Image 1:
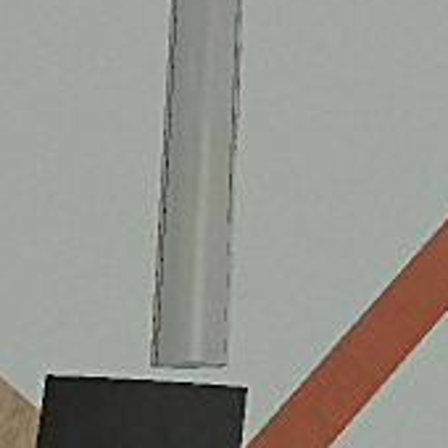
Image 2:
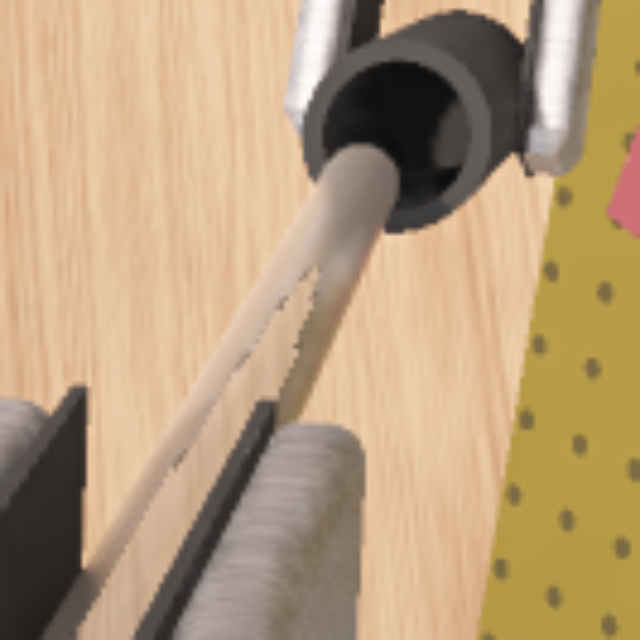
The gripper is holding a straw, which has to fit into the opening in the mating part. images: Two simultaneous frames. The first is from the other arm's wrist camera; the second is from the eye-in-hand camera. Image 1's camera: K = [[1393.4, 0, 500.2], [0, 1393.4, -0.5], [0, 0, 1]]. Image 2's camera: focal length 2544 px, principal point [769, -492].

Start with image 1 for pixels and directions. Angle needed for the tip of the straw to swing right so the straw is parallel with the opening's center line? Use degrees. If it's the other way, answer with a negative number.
-4

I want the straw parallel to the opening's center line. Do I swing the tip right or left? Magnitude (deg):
left, 4°

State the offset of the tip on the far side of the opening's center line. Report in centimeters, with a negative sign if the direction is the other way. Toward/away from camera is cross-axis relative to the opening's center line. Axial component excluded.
0.35

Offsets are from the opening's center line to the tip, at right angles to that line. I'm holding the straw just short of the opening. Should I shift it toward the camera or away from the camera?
I should shift it toward the camera.

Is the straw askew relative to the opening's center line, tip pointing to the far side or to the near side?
near side
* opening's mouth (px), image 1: [148, 381]
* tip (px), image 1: [189, 365]
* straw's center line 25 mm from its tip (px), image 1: [203, 88]
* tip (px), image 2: [360, 184]
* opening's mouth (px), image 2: [396, 135]
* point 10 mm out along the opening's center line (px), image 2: [376, 149]
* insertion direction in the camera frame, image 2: [0.02, 0.13, 0.99]
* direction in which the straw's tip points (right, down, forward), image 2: [-0.06, 0.06, 1.00]
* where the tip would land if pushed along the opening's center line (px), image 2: [363, 181]
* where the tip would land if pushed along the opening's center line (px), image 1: [187, 383]

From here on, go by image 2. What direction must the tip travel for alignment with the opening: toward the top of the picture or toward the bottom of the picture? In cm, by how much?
up, 0.39 cm
